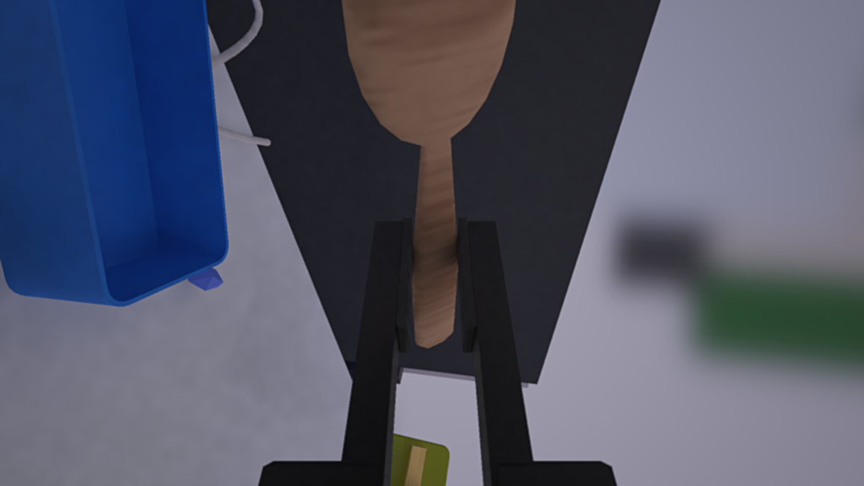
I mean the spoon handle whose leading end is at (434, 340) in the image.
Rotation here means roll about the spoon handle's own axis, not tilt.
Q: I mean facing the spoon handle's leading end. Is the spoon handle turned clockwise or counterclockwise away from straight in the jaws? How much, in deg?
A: 27° clockwise
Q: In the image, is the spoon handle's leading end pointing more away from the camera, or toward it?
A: Away
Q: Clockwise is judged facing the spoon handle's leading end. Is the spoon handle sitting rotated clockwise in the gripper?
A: Yes
